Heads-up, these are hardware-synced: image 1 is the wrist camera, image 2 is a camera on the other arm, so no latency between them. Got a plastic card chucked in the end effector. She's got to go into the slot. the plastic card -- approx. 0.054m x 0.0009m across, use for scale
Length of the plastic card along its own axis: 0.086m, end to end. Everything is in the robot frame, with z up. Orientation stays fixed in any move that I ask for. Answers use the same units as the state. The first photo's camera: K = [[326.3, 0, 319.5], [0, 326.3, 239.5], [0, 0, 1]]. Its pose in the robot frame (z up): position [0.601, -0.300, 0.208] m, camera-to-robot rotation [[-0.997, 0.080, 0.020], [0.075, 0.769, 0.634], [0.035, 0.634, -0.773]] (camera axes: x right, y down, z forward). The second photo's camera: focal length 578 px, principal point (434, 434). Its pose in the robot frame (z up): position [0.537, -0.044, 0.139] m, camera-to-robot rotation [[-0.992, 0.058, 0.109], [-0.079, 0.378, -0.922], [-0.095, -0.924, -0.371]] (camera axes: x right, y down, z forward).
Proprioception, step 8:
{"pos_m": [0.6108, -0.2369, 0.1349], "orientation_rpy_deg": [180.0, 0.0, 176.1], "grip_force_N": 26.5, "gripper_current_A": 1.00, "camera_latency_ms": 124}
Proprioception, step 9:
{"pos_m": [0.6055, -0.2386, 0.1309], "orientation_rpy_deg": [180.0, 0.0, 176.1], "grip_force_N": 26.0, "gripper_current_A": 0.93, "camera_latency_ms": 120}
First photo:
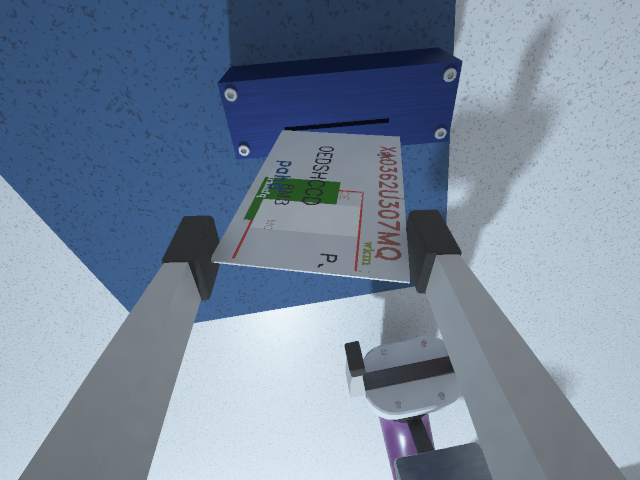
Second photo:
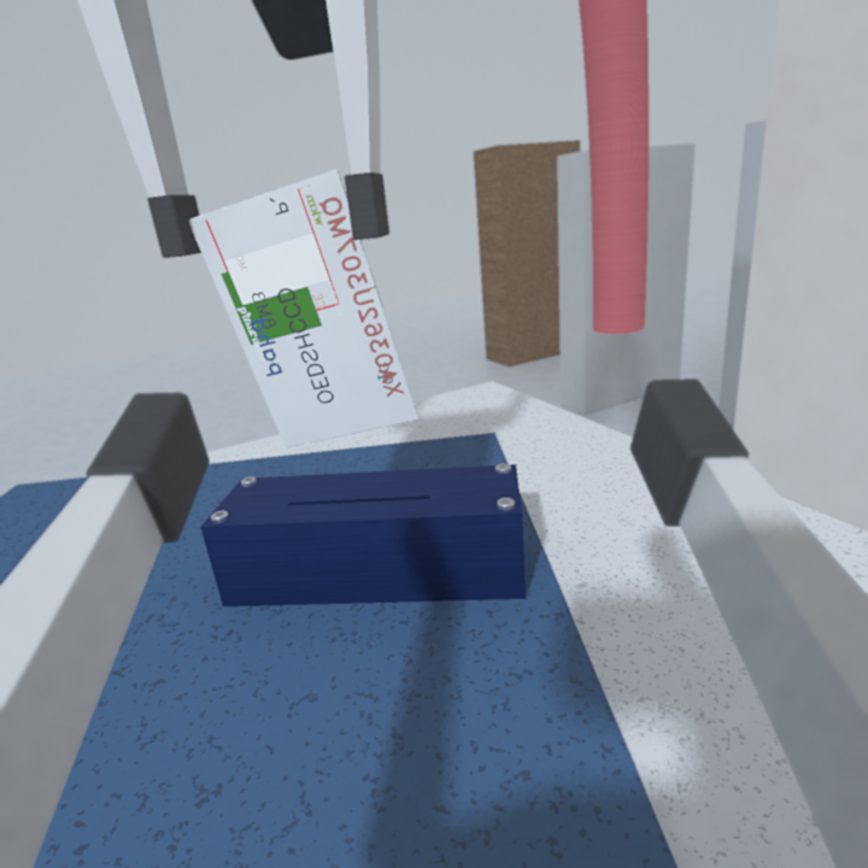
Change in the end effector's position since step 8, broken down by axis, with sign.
[-0.0053, -0.0017, -0.0040]
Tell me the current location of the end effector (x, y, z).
[0.6055, -0.2386, 0.1309]
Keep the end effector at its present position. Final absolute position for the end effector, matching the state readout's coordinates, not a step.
[0.6055, -0.2386, 0.1309]
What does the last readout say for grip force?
26.0 N
